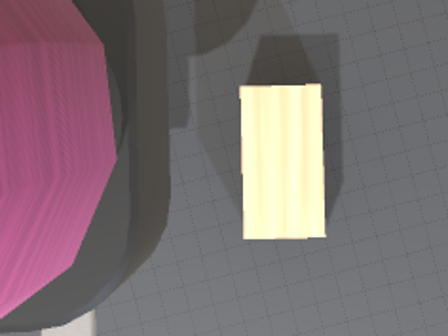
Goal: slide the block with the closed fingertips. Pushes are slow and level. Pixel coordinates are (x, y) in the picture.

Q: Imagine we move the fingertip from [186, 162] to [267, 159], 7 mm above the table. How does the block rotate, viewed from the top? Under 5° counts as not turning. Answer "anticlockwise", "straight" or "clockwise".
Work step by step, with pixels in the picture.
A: In the picture, it goes mostly right.
The center of mass is at [283, 160].
The push's line passes through the center of mass.
Pushing right, through the center of mass, slides it with almost no turn.
Answer: straight
